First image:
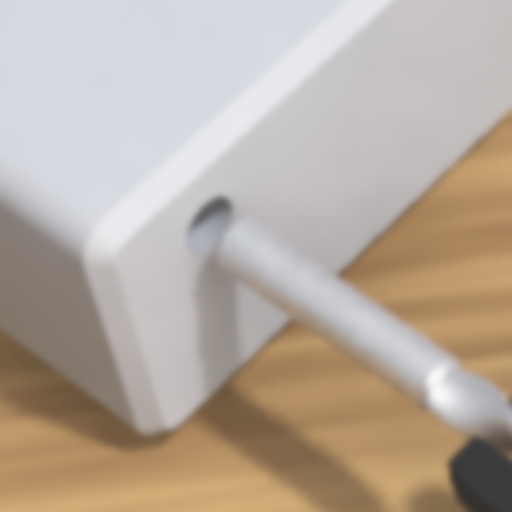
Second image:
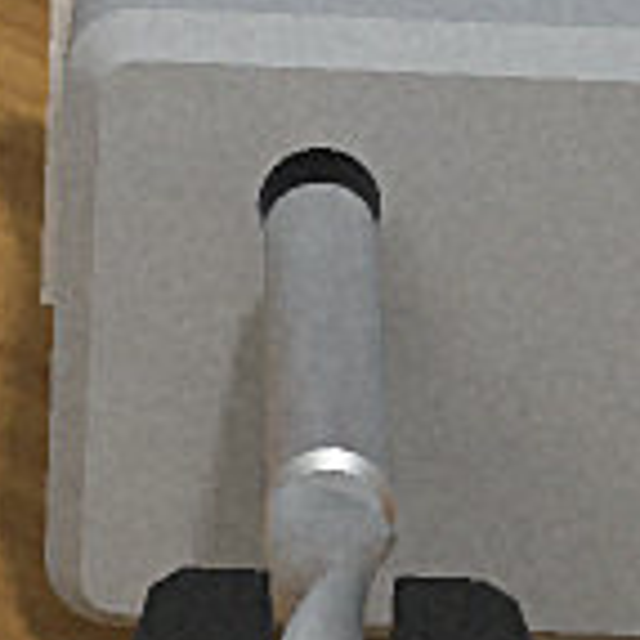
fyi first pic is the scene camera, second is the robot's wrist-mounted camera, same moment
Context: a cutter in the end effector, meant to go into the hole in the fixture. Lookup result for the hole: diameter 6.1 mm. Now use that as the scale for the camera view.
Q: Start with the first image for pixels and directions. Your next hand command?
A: It's lined up and straight, so push it straight in.
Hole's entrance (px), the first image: [209, 224]
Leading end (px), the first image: [232, 240]
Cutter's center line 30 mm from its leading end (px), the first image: [479, 411]
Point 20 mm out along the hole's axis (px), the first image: [369, 335]
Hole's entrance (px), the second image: [319, 205]
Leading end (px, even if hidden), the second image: [319, 229]
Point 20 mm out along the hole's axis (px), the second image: [326, 409]
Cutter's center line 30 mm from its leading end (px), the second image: [330, 571]
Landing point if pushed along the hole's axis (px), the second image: [318, 201]
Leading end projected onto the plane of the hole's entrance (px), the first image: [208, 224]
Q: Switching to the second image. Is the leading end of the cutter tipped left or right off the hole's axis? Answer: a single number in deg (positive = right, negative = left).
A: 0.0
